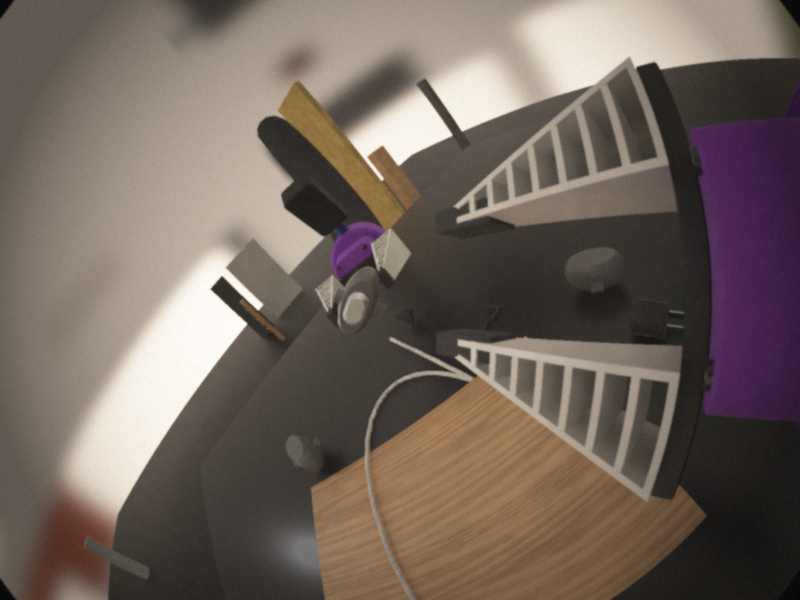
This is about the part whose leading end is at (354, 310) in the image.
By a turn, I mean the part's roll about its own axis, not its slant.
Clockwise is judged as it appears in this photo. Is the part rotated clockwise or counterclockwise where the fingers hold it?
Counterclockwise

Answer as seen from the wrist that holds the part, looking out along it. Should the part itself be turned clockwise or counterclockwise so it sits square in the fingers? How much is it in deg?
Counterclockwise, 31°

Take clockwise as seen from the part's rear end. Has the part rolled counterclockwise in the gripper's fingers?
No
